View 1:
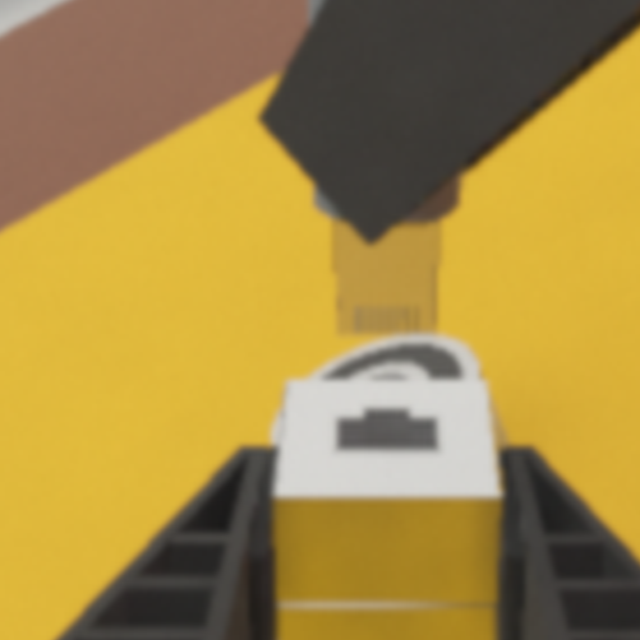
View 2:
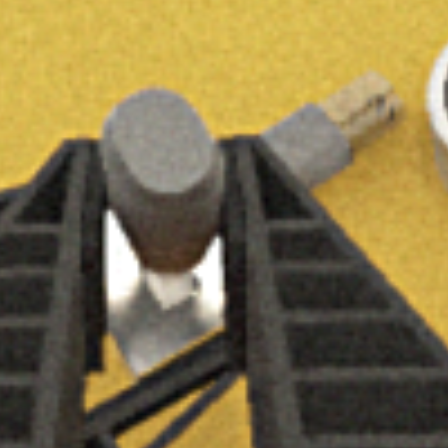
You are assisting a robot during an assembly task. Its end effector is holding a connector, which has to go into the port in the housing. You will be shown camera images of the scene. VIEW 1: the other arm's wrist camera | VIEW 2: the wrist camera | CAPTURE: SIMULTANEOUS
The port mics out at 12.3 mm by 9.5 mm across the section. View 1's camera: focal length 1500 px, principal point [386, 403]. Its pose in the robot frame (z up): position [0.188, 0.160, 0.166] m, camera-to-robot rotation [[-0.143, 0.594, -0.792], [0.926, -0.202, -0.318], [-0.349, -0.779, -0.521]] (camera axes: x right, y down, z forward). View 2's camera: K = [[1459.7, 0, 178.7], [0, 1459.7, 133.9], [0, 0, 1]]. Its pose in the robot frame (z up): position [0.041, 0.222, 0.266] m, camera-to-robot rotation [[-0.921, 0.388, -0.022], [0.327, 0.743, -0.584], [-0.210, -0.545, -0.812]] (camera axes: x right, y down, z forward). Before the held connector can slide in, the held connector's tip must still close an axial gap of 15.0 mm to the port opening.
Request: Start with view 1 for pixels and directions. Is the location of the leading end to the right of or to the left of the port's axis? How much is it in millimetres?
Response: Left, 0.2 mm
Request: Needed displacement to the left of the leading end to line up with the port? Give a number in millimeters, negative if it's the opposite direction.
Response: -0.2
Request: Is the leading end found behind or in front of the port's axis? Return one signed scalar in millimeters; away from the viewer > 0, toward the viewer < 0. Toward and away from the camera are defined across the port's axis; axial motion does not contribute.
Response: 0.0
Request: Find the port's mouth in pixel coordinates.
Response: [387, 432]
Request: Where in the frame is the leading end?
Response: [386, 323]
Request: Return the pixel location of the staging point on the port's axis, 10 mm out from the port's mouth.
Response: [387, 361]
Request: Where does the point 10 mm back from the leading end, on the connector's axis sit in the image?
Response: [386, 244]
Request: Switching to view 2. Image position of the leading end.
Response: [164, 244]
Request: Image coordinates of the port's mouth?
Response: [164, 266]
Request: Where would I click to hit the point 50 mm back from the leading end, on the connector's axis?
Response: [162, 148]
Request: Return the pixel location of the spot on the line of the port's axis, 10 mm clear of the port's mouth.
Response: [164, 252]
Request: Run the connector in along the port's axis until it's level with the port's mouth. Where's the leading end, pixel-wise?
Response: [164, 265]
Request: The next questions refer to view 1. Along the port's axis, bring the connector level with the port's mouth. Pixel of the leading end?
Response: [385, 432]
